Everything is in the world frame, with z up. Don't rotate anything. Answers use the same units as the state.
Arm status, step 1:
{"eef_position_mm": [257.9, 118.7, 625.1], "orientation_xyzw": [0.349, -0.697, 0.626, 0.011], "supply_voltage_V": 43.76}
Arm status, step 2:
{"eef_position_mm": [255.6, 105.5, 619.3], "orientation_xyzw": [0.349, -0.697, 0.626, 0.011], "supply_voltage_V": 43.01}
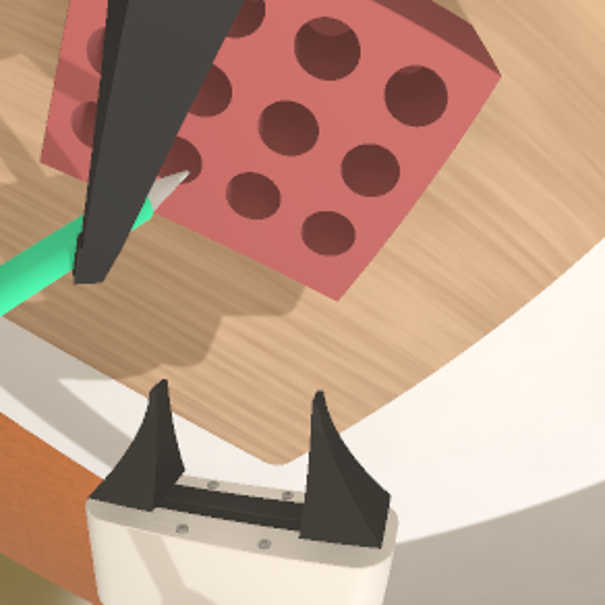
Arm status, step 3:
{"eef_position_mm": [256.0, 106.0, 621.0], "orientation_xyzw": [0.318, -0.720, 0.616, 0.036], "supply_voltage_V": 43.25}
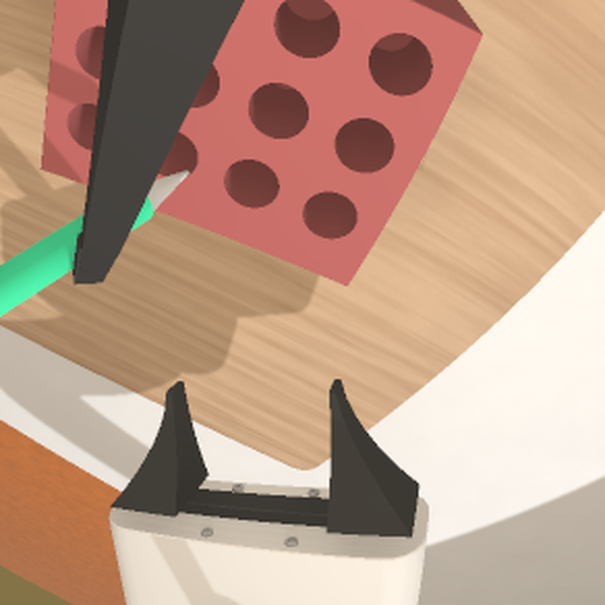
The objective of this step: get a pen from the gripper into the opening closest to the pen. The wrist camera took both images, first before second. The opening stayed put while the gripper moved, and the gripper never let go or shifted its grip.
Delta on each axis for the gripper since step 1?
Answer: [-1.9, -12.7, -4.1]
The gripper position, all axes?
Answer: [256.0, 106.0, 621.0]
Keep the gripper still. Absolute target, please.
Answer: [256.0, 106.0, 621.0]
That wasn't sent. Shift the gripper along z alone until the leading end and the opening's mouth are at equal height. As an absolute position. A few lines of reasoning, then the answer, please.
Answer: Now at [256.0, 106.0, 621.0]
Move by [0.0, 0.0, -9.0]
x: 256.0 + 0.0 = 256.0
y: 106.0 + 0.0 = 106.0
z: 621.0 - 9.0 = 612.0
Final answer: [256.0, 106.0, 612.0]
